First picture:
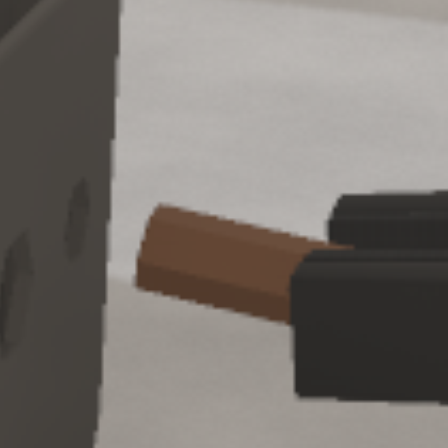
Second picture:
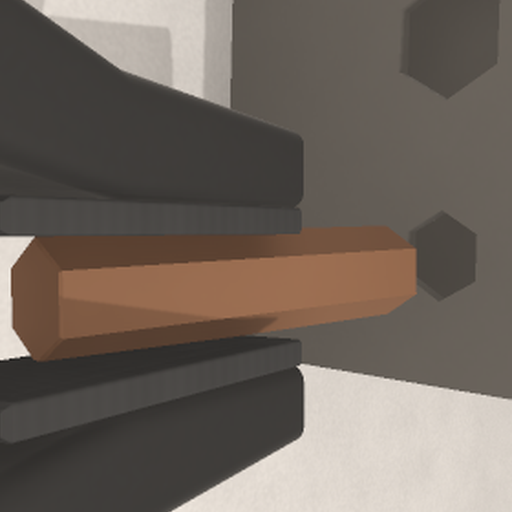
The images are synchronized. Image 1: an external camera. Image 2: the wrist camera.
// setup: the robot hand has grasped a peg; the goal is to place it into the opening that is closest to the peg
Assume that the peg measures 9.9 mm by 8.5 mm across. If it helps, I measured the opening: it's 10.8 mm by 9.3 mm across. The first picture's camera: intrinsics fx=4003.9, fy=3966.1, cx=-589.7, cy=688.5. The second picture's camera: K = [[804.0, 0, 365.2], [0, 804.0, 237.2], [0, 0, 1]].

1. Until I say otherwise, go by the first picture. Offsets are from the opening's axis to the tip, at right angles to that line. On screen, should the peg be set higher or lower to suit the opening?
higher
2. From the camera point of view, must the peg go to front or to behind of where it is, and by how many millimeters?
To front, 2 mm
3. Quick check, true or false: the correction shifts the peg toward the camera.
True
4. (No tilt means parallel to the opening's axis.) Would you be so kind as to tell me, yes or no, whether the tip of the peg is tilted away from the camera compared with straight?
No
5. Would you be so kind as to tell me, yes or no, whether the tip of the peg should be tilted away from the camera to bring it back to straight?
Yes
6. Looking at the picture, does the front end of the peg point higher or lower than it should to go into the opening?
higher
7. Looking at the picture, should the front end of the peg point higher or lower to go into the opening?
lower
